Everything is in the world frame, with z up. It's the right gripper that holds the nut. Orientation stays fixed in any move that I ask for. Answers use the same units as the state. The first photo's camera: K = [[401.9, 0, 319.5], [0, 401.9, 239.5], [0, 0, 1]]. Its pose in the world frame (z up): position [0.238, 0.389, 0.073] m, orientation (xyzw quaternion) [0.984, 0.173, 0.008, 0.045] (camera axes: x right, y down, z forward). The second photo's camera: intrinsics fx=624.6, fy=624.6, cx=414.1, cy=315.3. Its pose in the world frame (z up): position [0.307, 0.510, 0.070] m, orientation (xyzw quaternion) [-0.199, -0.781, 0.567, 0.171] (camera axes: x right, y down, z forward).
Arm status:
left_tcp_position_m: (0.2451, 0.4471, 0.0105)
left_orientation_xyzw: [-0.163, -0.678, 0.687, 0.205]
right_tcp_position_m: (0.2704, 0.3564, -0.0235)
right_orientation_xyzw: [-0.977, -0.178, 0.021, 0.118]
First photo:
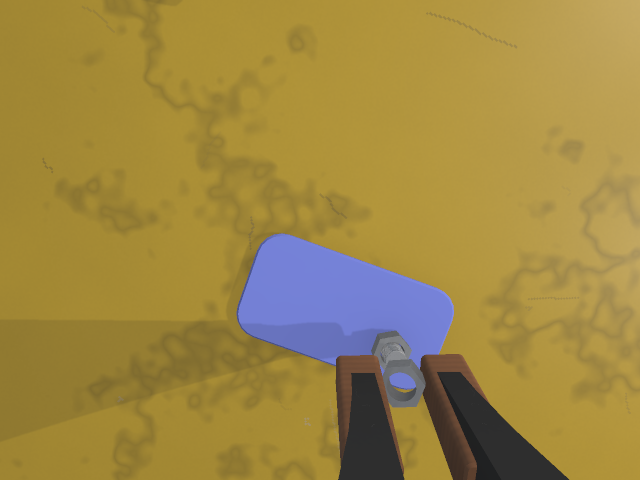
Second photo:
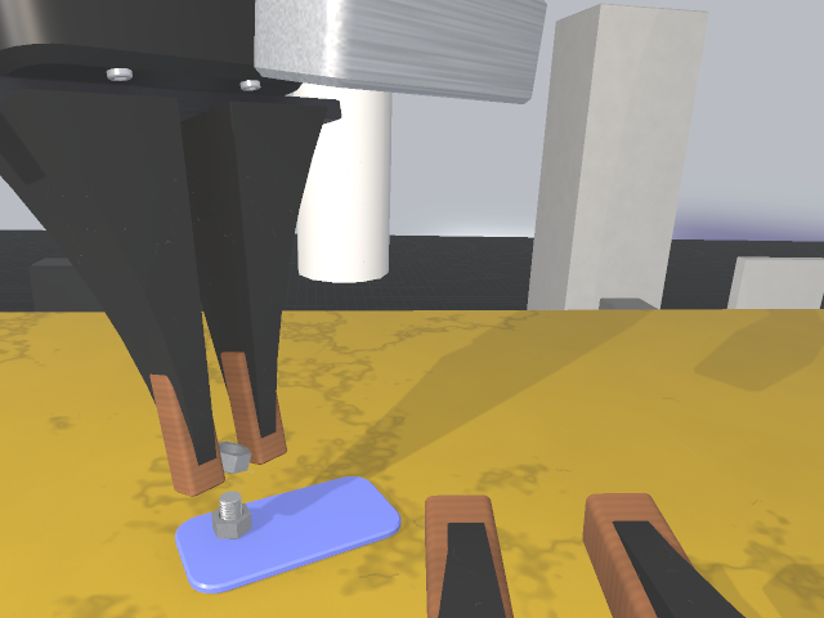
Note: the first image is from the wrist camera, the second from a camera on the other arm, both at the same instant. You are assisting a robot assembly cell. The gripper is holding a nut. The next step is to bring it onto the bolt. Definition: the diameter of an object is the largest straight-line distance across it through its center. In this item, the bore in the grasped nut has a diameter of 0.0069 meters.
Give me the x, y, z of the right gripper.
(0.2704, 0.3564, -0.0235)

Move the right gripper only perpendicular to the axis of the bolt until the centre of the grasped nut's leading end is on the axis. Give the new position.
(0.2702, 0.3570, -0.0235)
